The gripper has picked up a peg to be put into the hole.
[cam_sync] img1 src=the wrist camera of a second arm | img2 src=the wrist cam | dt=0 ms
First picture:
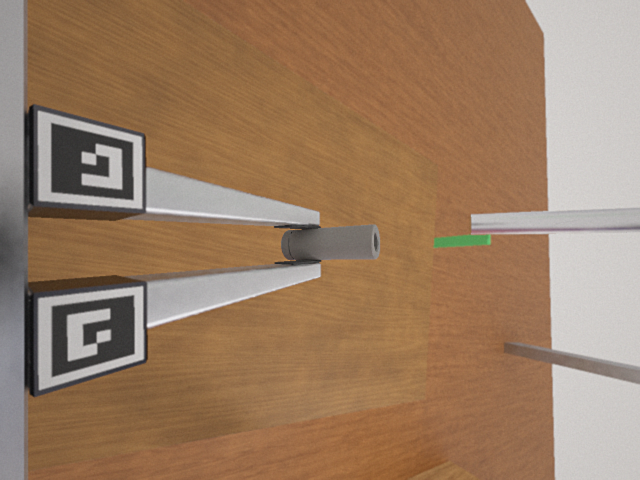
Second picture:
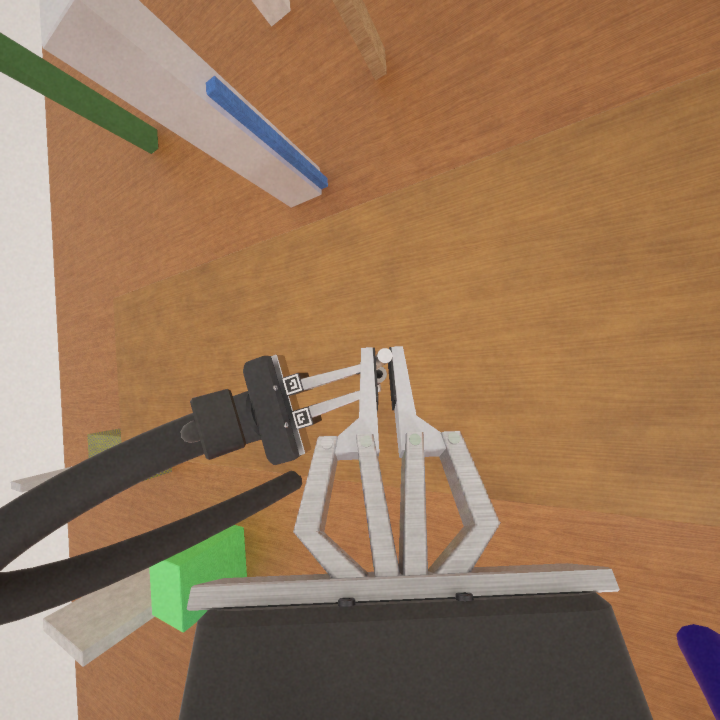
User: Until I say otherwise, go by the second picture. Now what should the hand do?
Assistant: Shift the peg 6 mm right and 3 mm down in the image. Then slide it straight in.
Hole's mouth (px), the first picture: (376, 241)
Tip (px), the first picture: (470, 224)
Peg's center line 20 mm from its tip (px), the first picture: (550, 222)
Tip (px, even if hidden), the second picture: (372, 367)
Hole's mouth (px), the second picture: (378, 374)
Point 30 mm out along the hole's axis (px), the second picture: (381, 370)
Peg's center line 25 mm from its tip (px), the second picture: (375, 364)
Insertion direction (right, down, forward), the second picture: [-0.01, 0.11, 0.99]
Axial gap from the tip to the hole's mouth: 31 mm
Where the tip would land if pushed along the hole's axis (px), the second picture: (371, 370)
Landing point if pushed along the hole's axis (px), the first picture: (372, 230)
